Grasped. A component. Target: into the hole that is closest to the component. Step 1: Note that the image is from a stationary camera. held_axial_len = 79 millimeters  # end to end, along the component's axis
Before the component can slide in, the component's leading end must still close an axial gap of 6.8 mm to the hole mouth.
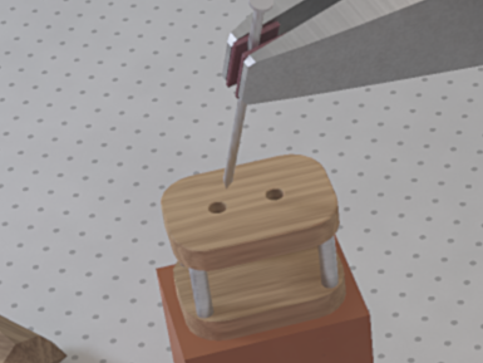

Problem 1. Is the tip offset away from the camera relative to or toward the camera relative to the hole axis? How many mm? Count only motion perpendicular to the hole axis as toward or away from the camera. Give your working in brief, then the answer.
Tip at (226, 188), hole at (217, 207)
Gap along the axis ≈ 6.8 mm
Pushed straight in, it lands at (229, 207)
Its miss has a component of 1.7 px toward the camera
Scale that way ≈ 2.25 px/mm
Offset = 1.7 / 2.25 = 0.8 mm
=> Toward, 0.8 mm
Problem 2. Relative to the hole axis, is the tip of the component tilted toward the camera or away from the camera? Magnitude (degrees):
Away, 17 deg
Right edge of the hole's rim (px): (226, 205)
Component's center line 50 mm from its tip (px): (247, 75)
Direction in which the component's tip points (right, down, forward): [-0.16, 0.45, 0.88]
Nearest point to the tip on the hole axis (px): (214, 188)
